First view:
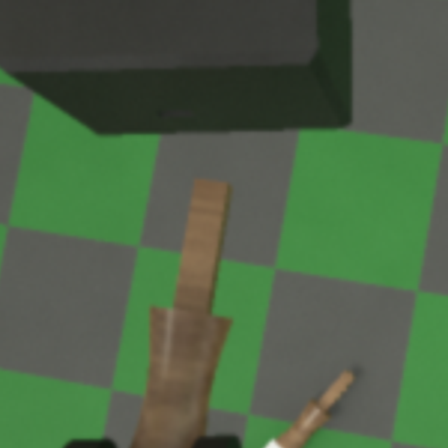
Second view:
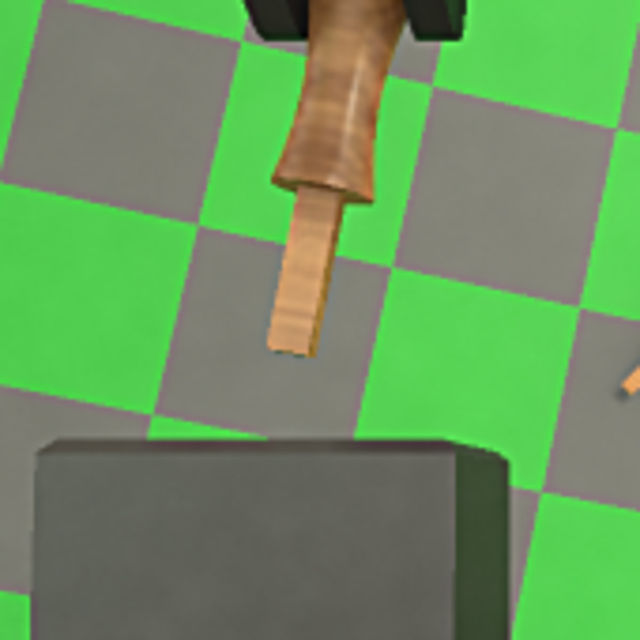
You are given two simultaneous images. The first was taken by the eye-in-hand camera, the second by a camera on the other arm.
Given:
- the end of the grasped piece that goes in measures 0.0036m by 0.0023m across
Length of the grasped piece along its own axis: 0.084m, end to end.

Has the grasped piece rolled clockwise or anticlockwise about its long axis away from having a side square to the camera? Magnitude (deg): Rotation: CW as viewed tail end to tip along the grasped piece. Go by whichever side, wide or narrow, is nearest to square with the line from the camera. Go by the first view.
Hard to tell from this view: somewhere between 8° clockwise and 33° anticlockwise. A closer look or another angle would help.

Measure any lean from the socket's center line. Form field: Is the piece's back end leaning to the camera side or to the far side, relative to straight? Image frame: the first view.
The back end leans 3° to the far side.

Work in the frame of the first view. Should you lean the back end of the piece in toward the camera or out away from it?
toward

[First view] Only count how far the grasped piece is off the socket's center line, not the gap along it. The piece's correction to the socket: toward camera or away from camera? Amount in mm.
Away from camera, 2.7 mm.

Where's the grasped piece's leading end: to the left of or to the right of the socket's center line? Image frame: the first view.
right

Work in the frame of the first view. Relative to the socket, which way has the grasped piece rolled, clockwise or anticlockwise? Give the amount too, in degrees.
Unclear from this view: probably between 27° clockwise and 14° anticlockwise. A closer look or another angle would help.

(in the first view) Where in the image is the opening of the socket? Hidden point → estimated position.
[175, 114]

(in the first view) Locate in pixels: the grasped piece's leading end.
[214, 182]

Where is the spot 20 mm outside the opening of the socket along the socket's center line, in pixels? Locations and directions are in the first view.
[174, 292]

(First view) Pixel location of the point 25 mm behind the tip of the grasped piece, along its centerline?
[175, 411]

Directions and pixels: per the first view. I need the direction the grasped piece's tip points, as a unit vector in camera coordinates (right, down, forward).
[0.14, -0.98, 0.10]

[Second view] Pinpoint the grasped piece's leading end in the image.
[290, 353]

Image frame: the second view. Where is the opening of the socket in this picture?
[347, 448]

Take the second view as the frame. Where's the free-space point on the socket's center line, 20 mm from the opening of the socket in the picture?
[351, 221]

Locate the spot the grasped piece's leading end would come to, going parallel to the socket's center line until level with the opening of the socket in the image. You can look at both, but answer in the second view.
[289, 447]

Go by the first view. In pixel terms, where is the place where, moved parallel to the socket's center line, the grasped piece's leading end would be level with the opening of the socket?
[214, 109]

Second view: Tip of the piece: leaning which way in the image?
Left

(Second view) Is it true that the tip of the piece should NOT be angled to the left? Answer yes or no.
yes
